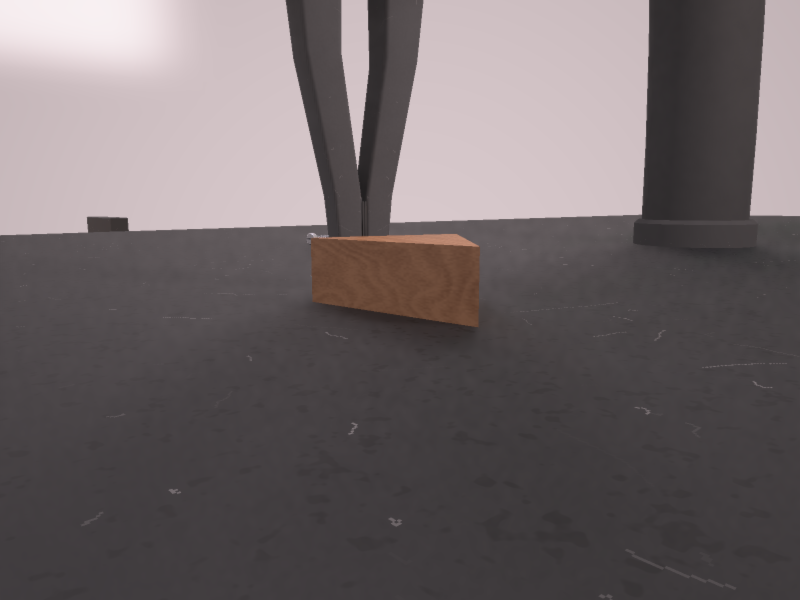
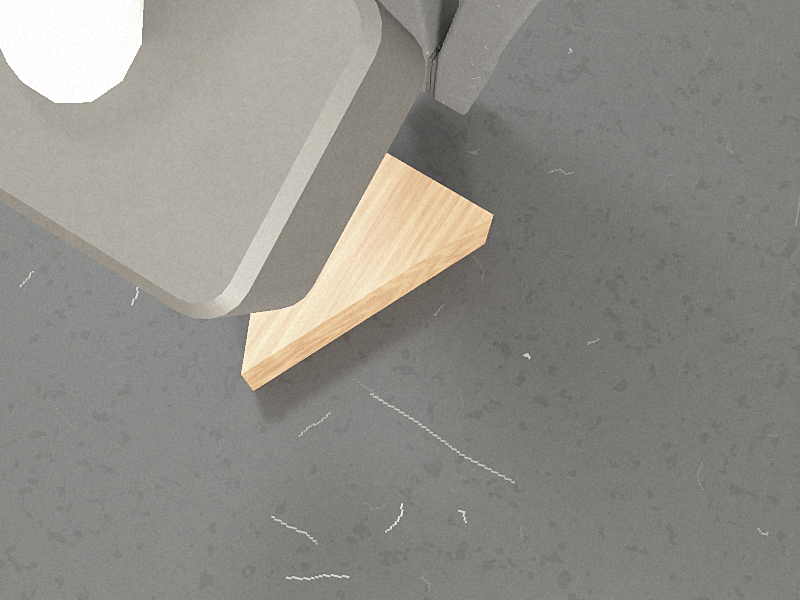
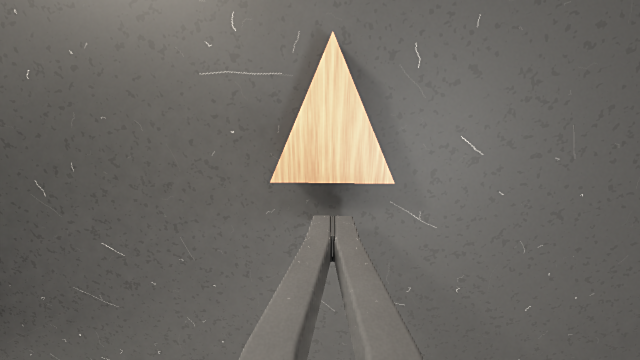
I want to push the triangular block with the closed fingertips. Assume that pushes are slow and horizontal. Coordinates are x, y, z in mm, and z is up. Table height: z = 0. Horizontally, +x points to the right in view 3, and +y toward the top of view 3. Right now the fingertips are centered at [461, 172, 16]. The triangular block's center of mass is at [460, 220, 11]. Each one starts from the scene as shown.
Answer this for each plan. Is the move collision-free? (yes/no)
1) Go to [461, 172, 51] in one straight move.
yes
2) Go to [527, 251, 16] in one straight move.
no
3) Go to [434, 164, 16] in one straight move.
yes
